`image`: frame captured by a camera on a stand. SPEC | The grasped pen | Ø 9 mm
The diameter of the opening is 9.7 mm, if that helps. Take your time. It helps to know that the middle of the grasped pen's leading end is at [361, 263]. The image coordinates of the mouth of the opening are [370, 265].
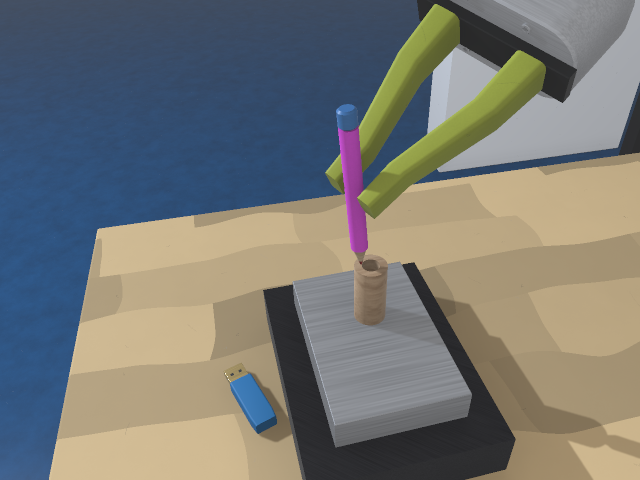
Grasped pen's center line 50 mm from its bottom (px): [353, 186]
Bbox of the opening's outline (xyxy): [361, 259, 380, 271]
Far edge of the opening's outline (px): [371, 259]
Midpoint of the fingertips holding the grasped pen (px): [349, 195]
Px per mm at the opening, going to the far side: 1.2
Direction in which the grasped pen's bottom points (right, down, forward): [0.12, 0.76, 0.64]
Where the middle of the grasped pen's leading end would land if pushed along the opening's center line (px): [361, 264]
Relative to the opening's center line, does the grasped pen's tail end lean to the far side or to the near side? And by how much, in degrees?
Near side, 2.6°
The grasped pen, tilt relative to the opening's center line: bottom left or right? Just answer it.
Right
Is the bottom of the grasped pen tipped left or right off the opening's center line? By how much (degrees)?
Right, 4.5°
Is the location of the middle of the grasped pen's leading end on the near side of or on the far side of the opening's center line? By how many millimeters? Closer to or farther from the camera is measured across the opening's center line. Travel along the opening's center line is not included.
Far side, 0.7 mm
